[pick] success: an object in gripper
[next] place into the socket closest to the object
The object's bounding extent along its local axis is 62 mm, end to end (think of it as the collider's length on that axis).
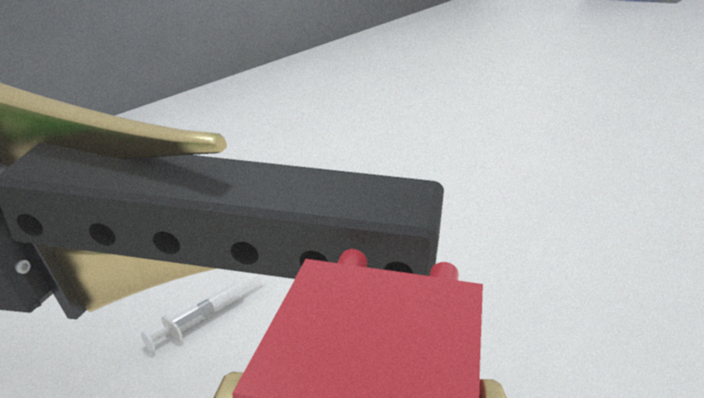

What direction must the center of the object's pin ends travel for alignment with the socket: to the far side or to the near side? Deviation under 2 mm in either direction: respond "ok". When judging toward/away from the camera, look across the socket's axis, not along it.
far side
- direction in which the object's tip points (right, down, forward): [0.20, -0.41, 0.89]
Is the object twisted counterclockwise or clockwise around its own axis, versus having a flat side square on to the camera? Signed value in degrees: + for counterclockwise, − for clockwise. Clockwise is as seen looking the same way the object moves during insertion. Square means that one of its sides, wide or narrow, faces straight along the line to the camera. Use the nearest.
9
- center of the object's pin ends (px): (398, 266)
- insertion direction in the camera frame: [0.19, -0.55, 0.81]
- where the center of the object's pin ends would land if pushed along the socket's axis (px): (401, 252)
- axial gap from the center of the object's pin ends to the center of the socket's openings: 5.6 mm
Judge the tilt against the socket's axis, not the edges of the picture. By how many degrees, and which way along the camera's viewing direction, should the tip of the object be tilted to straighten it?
9° toward the camera
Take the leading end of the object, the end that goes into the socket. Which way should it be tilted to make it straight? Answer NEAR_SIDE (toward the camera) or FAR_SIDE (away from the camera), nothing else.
NEAR_SIDE
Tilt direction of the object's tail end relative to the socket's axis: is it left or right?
left
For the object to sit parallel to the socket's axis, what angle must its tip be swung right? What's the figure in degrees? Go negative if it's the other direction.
-2
